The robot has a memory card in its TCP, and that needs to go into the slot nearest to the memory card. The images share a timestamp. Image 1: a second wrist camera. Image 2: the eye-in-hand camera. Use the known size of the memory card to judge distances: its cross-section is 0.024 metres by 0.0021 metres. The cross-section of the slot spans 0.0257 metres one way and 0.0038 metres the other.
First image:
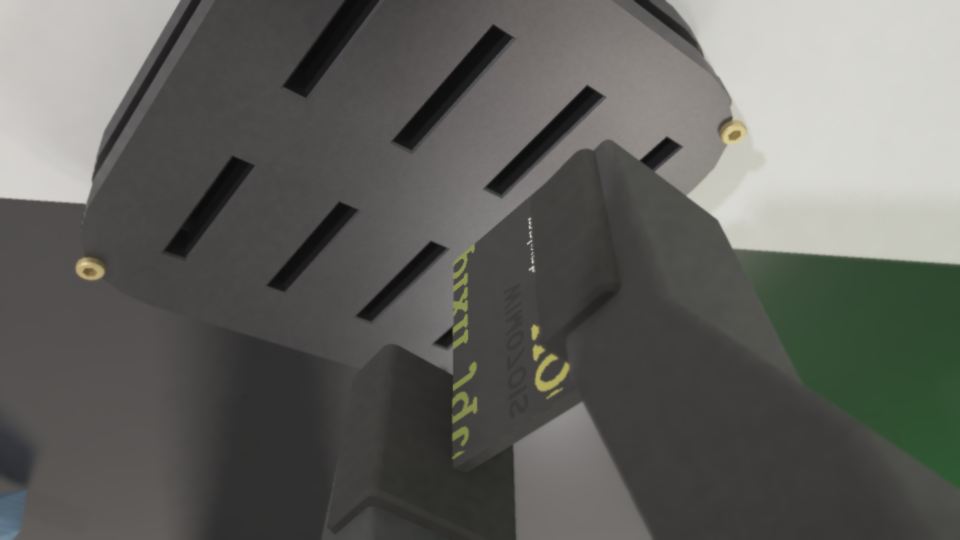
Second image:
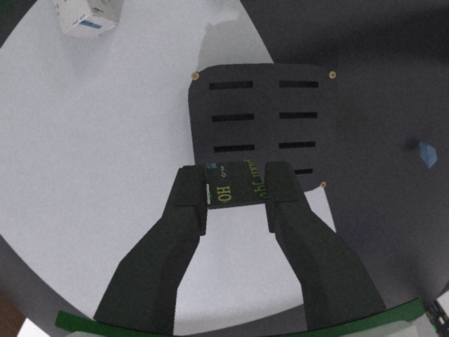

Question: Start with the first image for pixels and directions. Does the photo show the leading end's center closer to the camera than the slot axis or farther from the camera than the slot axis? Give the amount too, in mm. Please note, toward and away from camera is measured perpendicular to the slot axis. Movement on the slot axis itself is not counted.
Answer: 0.9 mm closer
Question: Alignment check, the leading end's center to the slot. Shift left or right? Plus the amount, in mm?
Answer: 5.2 mm left
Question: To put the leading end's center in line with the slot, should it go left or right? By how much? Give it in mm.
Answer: 5.2 mm left
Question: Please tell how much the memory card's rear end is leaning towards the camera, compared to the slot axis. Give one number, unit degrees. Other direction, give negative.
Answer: 3
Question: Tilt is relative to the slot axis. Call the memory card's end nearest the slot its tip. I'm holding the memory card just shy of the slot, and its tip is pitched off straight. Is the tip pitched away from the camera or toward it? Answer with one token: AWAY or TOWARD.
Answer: AWAY
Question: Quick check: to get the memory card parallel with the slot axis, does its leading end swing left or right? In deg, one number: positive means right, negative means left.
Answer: -7
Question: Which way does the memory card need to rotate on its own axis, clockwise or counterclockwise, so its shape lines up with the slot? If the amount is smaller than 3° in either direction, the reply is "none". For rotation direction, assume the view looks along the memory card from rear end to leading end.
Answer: none
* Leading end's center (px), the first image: [516, 215]
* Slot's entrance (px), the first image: [450, 93]
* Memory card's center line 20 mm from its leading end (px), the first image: [523, 337]
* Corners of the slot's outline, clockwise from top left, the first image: [493, 27], [512, 39], [411, 152], [392, 142]
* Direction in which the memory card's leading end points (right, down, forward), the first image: [-0.02, -0.75, 0.67]
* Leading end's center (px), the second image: [229, 163]
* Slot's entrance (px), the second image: [234, 148]
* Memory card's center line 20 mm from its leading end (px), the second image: [234, 186]
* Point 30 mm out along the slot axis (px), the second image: [238, 168]
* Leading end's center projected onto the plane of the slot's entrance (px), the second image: [227, 144]
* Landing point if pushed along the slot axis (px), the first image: [482, 81]
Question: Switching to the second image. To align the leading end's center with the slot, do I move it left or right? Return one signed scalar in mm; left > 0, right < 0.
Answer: -4.2
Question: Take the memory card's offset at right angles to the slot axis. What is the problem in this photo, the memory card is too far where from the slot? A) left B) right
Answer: A
